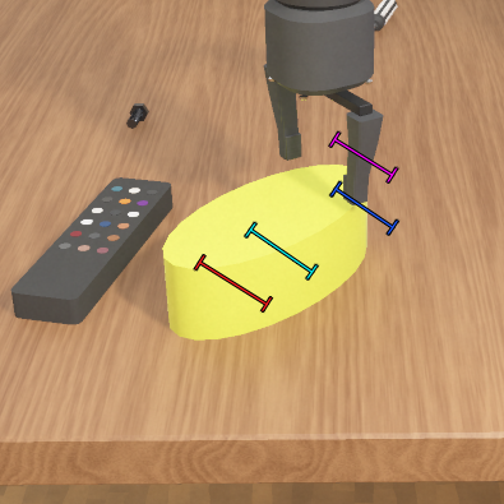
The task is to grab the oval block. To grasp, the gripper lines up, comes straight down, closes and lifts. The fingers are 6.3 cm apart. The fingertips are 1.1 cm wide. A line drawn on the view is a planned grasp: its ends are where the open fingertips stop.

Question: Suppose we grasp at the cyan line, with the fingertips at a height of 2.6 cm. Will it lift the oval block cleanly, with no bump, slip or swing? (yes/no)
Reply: no
